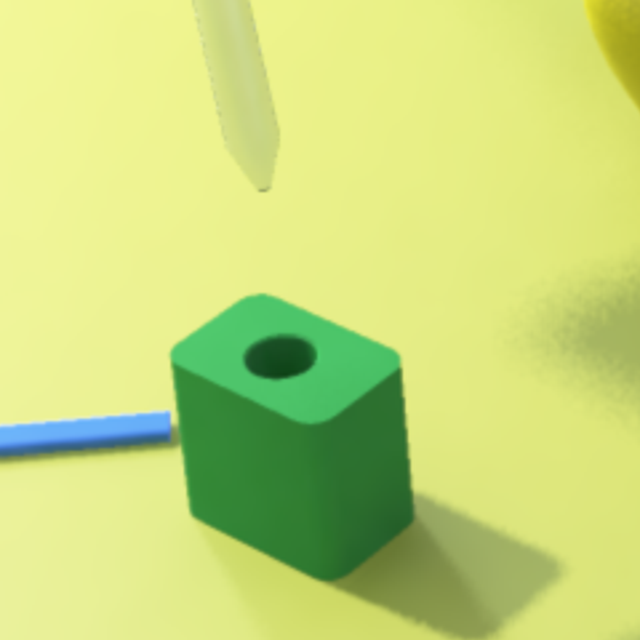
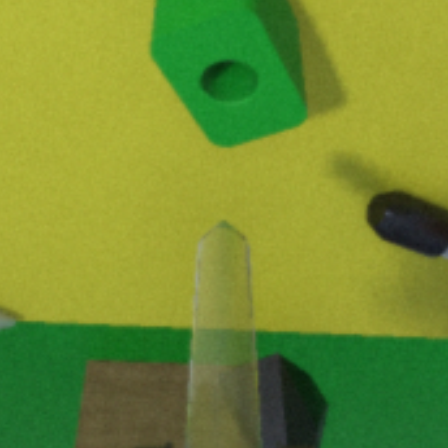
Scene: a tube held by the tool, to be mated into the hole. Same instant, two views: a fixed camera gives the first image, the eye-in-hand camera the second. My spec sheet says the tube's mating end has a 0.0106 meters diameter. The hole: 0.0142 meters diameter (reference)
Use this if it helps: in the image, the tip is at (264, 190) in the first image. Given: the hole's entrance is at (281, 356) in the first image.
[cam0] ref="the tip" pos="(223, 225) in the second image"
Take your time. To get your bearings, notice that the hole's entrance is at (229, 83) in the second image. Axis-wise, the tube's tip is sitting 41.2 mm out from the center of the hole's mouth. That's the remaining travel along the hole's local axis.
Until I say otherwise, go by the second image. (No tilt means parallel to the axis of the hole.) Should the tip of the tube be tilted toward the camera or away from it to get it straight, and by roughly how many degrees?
Toward the camera, 22°
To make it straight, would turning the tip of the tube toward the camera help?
Yes
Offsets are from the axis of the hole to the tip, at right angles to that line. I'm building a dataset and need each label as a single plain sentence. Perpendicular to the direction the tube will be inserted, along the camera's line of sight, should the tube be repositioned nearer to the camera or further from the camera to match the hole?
It should be repositioned nearer to the camera.
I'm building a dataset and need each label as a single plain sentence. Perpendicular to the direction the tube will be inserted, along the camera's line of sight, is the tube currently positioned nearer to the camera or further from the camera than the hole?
It is positioned further from the camera.
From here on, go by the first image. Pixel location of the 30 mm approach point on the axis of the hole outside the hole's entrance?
(267, 227)
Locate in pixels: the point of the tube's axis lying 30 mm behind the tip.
(229, 37)
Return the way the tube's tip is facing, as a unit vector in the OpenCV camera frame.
[0.21, 0.97, 0.10]
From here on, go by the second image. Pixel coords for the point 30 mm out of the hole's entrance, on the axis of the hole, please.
(229, 174)
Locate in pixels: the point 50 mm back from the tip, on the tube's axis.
(223, 397)
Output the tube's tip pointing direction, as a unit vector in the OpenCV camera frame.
[0.00, -0.42, 0.91]
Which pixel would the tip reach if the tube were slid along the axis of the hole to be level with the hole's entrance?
(224, 95)
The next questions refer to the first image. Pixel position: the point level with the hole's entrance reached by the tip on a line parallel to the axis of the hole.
(283, 368)
